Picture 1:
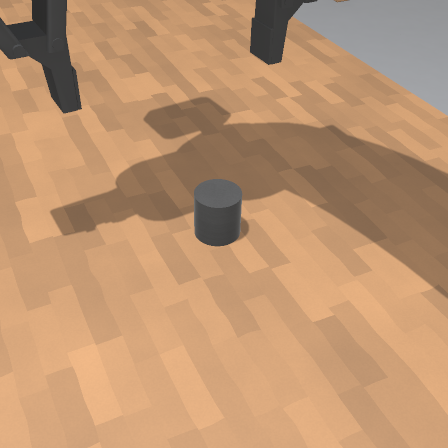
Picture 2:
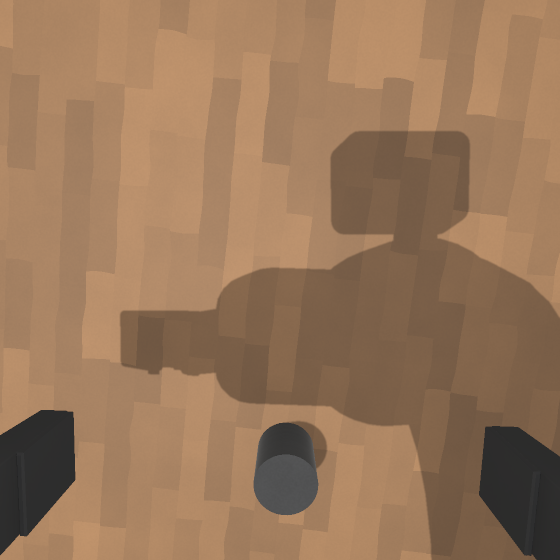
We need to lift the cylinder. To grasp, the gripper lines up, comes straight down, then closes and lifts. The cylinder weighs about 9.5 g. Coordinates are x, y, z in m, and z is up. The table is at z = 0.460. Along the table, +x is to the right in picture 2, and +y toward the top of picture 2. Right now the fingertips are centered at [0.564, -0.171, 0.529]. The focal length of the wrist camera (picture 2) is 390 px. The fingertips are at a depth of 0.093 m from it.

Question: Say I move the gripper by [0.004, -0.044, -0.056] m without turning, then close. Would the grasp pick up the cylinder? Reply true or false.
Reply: true

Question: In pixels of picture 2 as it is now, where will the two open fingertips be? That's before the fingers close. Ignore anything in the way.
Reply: [168, 476] and [414, 485]

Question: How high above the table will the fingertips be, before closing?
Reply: 0.013 m
